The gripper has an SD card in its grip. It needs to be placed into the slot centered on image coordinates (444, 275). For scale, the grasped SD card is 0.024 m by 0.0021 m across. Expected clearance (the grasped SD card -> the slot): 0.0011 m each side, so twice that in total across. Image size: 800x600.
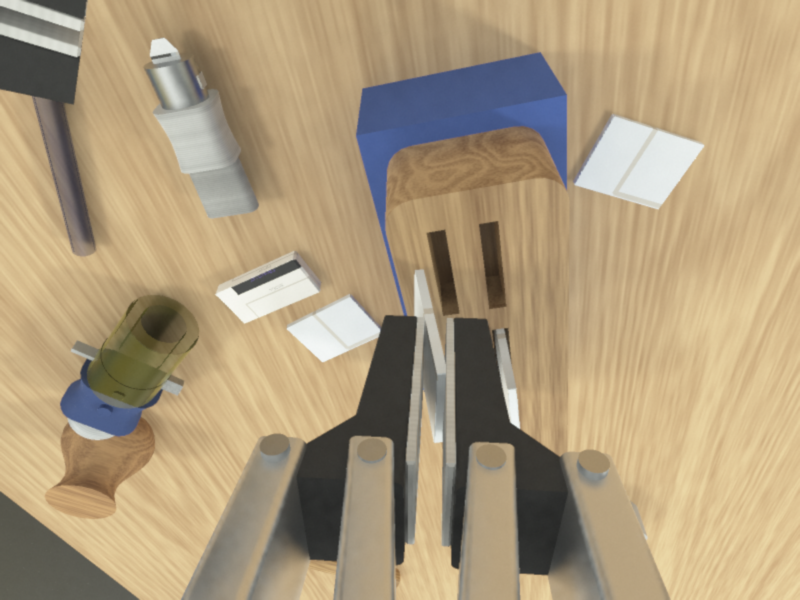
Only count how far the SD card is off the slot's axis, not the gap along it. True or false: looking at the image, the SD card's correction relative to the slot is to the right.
True

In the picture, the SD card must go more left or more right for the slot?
More right

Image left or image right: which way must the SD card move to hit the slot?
Image right

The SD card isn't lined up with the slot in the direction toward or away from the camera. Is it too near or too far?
Too far

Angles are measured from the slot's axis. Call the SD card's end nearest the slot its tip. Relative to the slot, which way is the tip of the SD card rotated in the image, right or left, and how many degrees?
Left, 6 degrees

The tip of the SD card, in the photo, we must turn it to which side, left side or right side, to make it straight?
right

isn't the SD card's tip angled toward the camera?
yes

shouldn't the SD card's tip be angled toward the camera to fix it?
no

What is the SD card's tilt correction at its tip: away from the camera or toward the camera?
The tip needs 2° away from the camera.

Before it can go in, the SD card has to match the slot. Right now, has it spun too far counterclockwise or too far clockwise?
clockwise
